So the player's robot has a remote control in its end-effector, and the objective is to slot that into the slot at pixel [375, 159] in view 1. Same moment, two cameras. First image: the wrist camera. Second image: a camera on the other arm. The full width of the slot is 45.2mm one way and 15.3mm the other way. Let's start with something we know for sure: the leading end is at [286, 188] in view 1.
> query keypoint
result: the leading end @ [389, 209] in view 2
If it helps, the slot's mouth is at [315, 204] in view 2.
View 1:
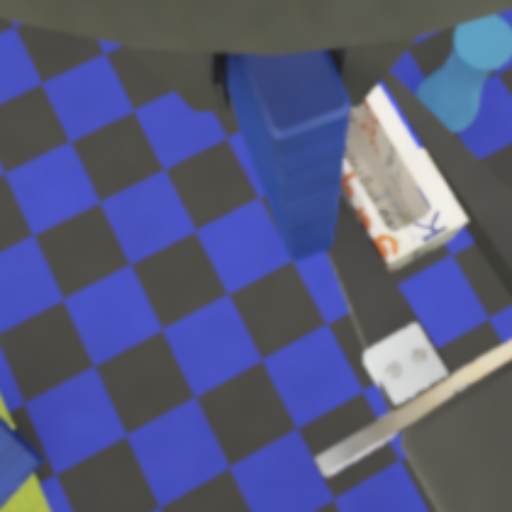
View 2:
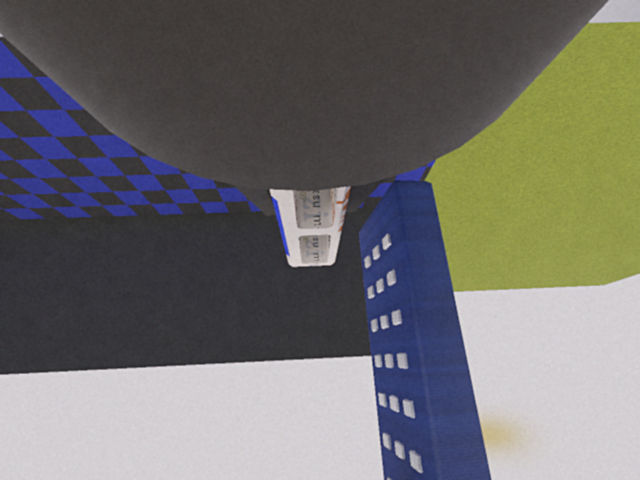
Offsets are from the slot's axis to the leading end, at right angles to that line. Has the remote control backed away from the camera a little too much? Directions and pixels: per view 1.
No

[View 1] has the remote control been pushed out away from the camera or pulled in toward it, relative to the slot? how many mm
pulled in toward the camera, 12 mm

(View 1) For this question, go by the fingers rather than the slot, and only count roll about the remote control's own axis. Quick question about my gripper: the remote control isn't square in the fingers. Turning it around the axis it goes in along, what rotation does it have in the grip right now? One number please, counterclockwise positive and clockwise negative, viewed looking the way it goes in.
19°

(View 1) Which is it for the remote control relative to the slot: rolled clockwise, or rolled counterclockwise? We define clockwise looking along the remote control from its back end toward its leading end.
Clockwise

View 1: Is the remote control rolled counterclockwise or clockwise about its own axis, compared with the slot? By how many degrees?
Clockwise, 7°
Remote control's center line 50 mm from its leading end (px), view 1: [279, 132]
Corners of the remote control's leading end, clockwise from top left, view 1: [244, 135], [280, 122], [330, 245], [293, 259]
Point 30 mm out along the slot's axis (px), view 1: [383, 125]
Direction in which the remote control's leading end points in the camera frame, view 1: [-0.01, 0.29, 0.96]
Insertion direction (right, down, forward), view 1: [-0.01, 0.29, 0.96]
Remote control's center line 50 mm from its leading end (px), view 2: [409, 349]
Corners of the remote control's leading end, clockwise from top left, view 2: [394, 180], [429, 181], [385, 230], [360, 230]
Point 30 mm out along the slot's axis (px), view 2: [319, 285]
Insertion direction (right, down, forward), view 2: [-0.05, -0.93, 0.35]
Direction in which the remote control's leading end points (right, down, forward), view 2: [-0.05, -0.93, 0.35]
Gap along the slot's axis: 1 mm
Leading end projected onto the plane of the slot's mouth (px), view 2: [389, 207]
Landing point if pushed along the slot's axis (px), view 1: [286, 189]
